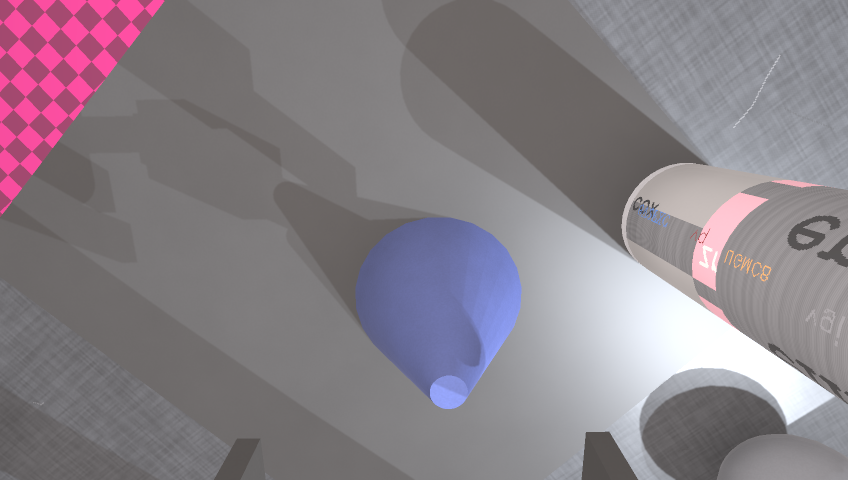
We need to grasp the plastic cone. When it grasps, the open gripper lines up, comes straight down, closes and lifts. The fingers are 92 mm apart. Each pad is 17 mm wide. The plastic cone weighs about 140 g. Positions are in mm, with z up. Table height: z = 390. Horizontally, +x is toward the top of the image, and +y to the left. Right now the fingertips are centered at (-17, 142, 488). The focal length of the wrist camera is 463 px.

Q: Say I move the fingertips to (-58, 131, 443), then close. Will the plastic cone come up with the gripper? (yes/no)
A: no

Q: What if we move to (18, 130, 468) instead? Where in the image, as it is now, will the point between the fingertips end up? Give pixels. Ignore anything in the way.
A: (460, 316)

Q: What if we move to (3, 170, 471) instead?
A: (332, 365)
